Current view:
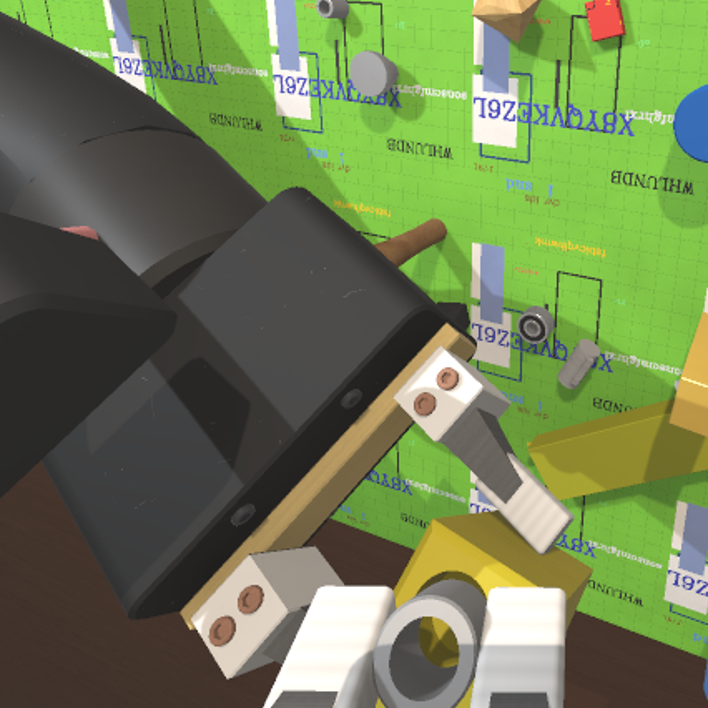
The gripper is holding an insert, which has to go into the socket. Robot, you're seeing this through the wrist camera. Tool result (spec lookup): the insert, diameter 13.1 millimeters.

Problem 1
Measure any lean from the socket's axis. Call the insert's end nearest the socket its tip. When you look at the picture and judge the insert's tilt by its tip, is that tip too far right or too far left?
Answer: The tip is too far left.
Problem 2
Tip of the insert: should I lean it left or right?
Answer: Right.
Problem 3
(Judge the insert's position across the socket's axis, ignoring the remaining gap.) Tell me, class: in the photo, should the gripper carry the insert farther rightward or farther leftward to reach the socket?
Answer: It should carry it farther leftward.
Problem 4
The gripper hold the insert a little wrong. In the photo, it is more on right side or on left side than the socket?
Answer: Right side
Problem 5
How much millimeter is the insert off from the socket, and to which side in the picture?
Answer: 8.4 mm to the right
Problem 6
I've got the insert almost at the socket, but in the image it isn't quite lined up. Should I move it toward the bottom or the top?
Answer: bottom
